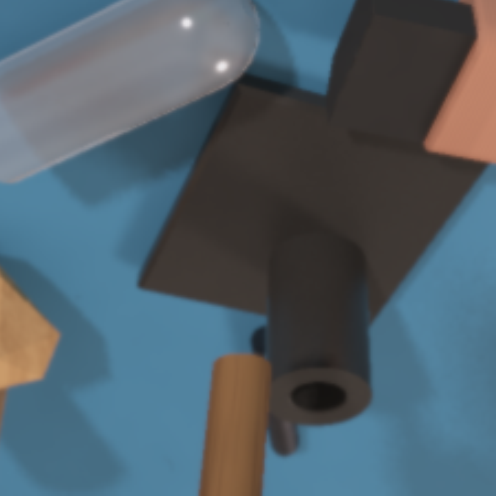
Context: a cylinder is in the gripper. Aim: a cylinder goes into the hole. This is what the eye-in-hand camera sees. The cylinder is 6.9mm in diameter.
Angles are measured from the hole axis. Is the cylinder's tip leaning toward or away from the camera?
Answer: It's leaning toward the camera.

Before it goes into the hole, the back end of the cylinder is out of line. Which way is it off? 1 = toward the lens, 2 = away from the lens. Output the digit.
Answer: 2

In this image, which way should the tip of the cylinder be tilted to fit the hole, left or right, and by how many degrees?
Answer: Left, 2 degrees

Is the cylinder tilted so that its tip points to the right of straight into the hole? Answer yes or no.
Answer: yes

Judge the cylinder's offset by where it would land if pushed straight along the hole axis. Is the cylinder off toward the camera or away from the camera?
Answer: toward the camera

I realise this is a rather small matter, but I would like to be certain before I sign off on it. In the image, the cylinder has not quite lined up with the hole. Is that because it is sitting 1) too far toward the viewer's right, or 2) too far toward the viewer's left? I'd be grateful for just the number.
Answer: 2

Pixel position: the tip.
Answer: (242, 366)

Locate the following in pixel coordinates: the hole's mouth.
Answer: (318, 397)

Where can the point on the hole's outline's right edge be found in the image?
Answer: (346, 397)

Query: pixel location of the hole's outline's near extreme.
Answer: (318, 382)

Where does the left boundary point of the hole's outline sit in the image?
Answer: (289, 398)

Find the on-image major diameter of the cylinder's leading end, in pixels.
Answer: 59 px

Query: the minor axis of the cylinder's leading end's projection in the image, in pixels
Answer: 26 px

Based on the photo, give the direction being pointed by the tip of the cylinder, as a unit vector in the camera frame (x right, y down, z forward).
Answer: [0.01, -0.71, 0.70]

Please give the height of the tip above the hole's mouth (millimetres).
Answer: 15.8 mm

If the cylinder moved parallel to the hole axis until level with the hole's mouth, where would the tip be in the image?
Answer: (248, 255)

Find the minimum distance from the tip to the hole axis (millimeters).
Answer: 35.5 mm
